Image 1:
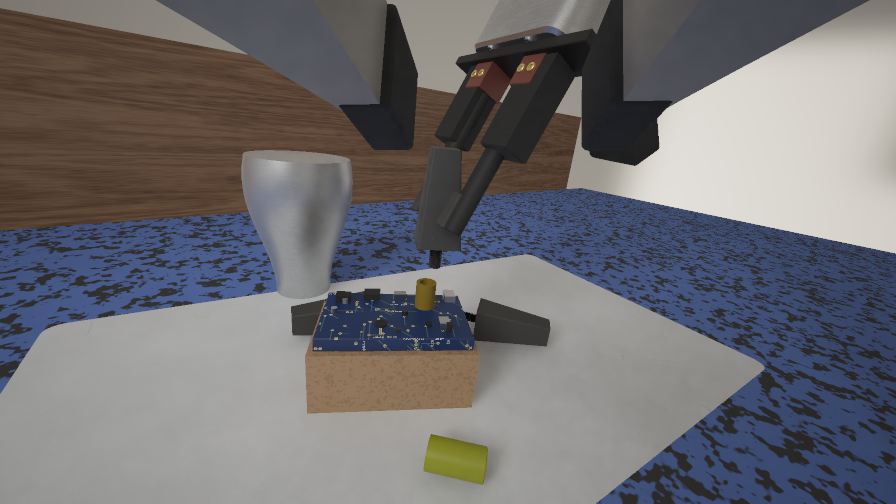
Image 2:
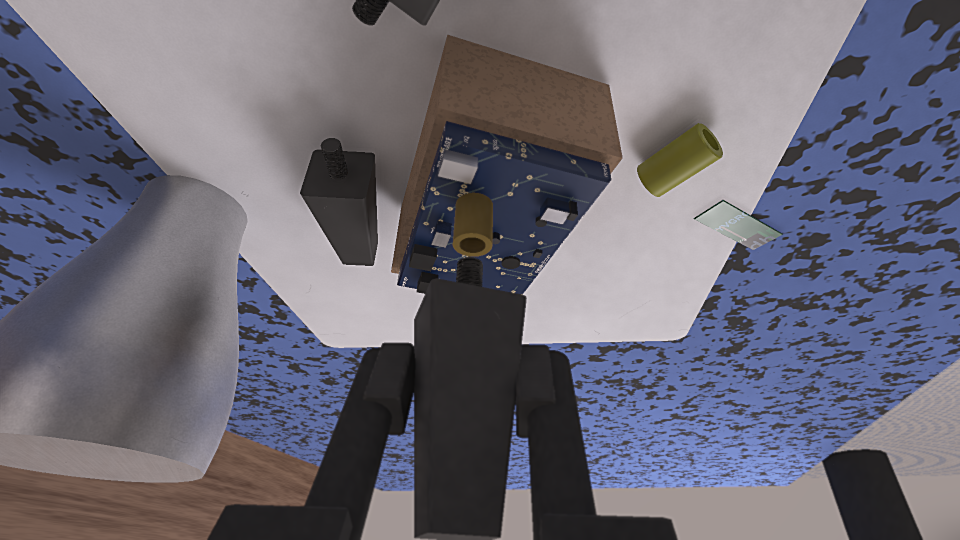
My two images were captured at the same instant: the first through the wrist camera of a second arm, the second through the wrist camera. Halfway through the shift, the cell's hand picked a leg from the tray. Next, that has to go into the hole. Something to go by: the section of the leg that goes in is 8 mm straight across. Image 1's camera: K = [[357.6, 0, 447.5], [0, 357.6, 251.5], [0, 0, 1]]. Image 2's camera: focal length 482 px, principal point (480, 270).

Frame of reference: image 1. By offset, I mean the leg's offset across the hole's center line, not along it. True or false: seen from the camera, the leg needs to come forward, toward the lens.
True
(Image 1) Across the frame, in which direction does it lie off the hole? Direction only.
right
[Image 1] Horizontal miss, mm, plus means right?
4.1 mm
